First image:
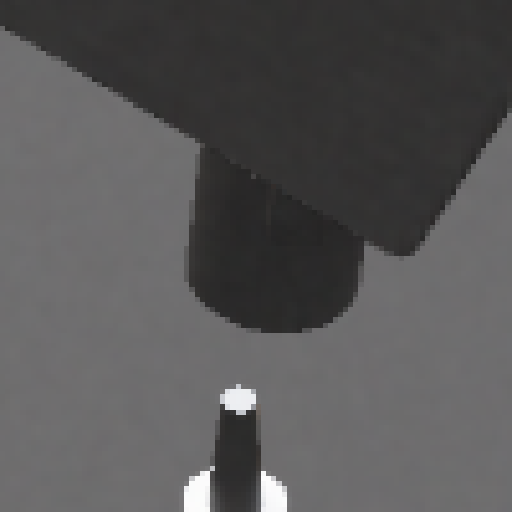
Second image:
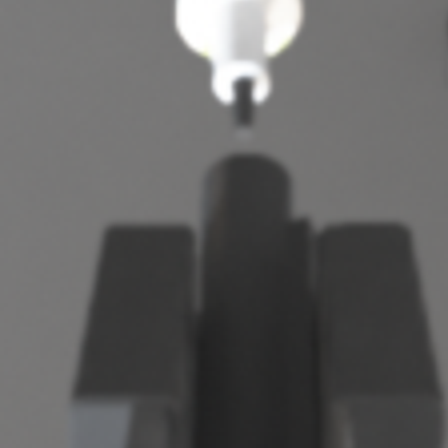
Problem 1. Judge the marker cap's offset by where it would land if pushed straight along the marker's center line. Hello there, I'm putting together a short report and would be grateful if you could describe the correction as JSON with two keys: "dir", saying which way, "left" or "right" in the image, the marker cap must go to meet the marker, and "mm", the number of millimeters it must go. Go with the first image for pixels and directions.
{"dir": "left", "mm": 1.4}

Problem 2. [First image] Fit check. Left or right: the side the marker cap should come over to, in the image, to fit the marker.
Left
